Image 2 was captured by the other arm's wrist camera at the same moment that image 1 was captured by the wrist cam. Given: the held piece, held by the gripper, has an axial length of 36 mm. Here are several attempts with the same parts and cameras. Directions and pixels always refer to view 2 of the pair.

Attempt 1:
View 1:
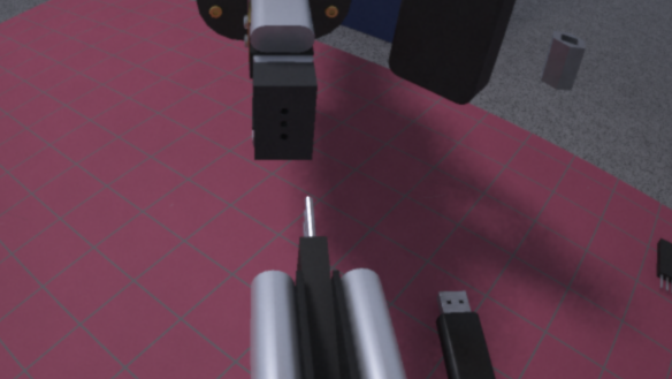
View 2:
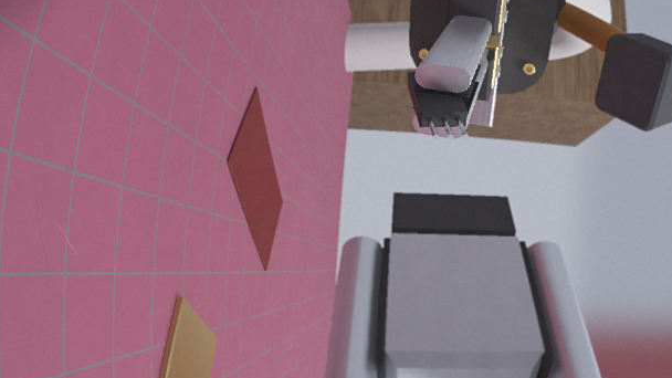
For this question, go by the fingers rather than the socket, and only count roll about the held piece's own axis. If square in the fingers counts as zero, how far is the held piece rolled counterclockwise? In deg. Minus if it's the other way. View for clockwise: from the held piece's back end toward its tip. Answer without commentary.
0
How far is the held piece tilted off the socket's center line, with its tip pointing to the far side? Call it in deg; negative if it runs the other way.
1
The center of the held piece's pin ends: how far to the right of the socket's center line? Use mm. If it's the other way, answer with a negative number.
2.4
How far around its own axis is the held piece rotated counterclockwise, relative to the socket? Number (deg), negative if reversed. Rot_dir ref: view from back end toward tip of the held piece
0
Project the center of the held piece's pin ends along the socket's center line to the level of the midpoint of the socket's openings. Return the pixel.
(459, 210)

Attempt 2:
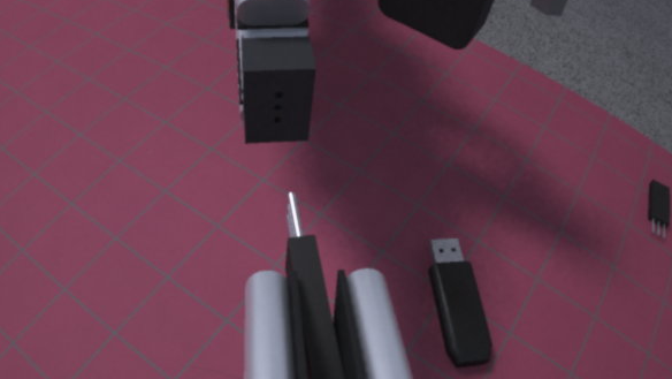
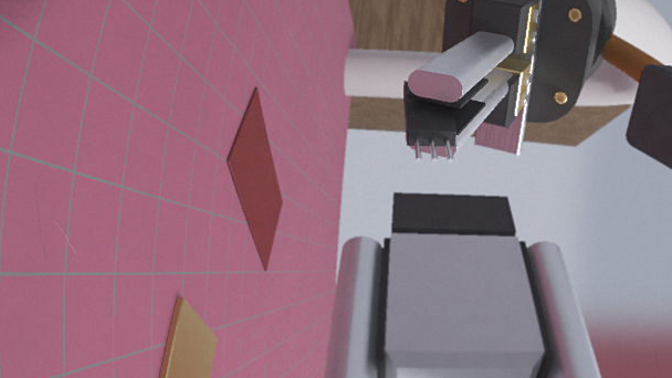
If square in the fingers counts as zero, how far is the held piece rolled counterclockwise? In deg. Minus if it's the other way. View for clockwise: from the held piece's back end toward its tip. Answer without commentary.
0
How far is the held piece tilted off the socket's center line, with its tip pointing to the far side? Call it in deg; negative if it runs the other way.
4
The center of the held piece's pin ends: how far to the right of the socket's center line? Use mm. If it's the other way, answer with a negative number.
-1.7
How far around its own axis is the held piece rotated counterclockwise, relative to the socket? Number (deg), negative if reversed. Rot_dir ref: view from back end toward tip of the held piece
0
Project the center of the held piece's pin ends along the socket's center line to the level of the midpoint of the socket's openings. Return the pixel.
(438, 222)

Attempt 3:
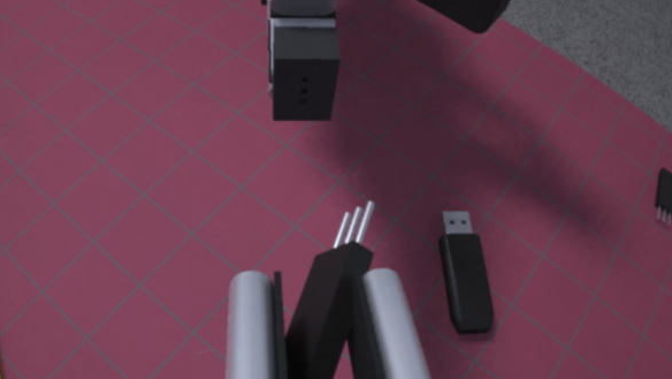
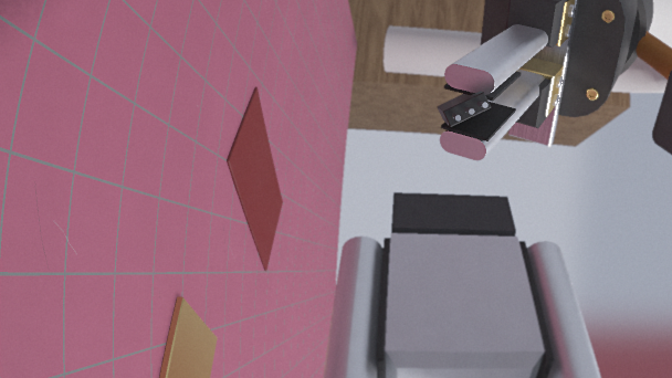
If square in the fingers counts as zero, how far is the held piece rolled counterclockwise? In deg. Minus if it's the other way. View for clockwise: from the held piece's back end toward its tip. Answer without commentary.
-29
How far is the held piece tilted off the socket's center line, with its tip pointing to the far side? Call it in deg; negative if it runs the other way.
-21
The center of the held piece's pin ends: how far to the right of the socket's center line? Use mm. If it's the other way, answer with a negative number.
8.1
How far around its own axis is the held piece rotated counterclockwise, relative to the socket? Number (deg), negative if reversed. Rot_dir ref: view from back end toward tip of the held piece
-29
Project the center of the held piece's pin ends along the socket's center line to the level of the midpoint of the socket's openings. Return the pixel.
(488, 191)

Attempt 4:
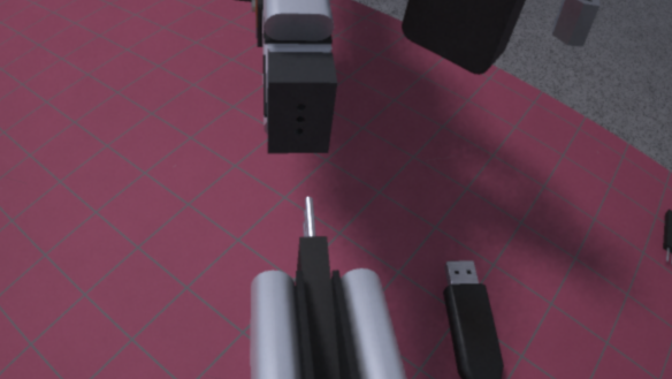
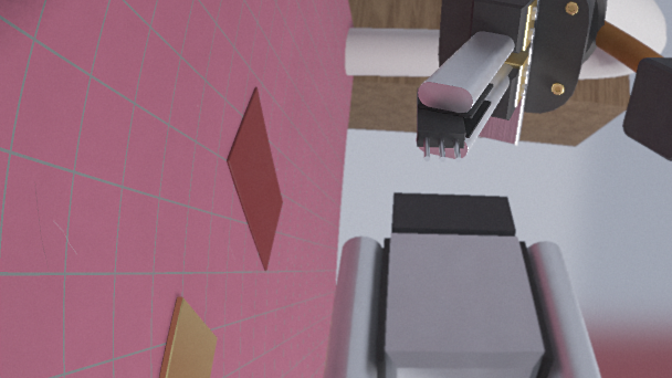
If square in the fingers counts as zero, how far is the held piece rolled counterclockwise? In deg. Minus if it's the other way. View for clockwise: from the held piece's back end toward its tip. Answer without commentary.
0
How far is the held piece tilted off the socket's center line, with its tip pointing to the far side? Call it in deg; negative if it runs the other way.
0
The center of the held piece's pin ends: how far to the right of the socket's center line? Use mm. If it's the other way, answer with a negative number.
0.0
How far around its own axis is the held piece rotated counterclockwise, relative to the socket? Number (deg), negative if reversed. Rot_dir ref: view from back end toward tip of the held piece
0
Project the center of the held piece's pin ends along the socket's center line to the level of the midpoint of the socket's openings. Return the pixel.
(448, 224)

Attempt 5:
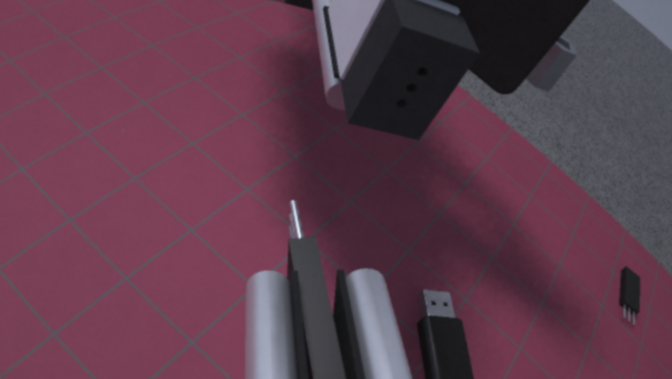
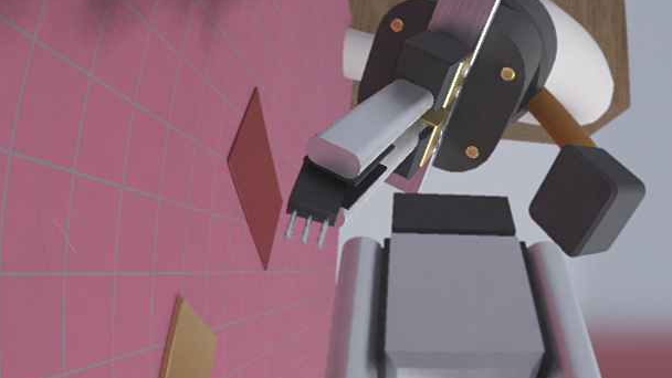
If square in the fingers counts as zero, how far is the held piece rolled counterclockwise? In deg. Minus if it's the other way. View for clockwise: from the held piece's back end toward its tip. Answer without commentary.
0
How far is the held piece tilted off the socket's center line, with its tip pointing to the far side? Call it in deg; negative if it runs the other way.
5
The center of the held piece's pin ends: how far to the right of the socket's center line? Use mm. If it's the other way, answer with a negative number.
-28.2
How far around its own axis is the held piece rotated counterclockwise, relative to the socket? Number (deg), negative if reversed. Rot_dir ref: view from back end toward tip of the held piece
16
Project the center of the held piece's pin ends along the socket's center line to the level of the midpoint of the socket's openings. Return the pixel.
(297, 261)
